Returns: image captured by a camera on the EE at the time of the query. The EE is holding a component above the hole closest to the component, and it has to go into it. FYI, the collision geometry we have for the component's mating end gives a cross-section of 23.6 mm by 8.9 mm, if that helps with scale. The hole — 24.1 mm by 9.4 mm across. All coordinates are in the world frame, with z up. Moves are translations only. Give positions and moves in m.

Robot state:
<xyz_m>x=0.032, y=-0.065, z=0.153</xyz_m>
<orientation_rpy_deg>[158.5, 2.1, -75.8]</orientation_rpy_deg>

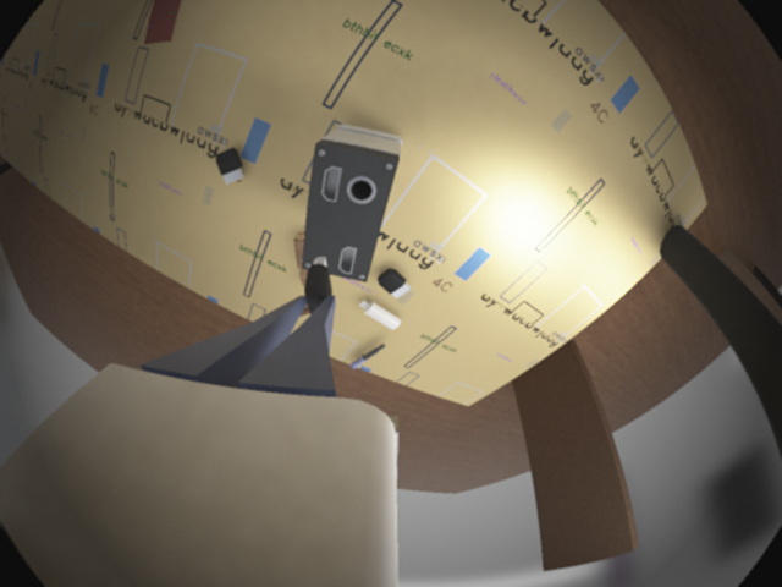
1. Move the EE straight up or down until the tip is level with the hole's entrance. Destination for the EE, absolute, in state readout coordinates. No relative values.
x=0.032, y=-0.065, z=0.124
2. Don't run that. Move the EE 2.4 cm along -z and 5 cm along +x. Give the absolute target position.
x=0.082, y=-0.065, z=0.129
